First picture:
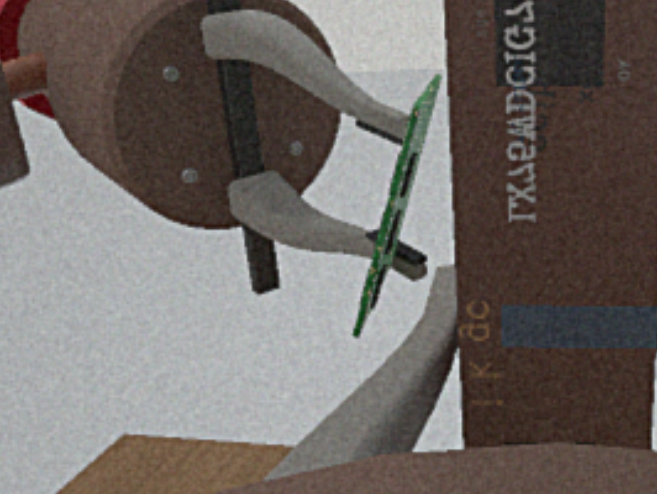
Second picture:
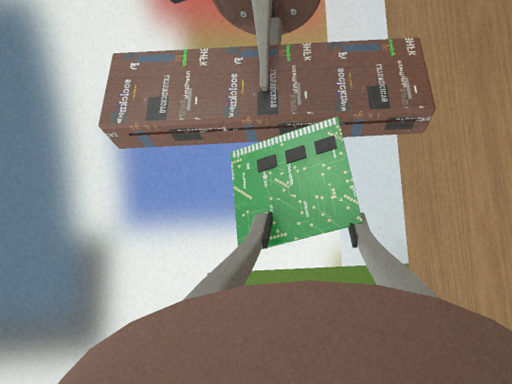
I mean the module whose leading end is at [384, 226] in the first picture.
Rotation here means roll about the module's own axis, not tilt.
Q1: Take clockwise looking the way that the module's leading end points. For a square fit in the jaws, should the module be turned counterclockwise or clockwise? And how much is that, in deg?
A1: 17° clockwise
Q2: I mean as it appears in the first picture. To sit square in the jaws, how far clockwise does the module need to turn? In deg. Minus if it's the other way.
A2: -17
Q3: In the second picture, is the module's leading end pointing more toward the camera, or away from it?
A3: away
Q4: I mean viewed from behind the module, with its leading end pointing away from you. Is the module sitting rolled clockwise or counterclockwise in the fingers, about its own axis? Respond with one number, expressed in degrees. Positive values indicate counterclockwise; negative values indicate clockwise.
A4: 17
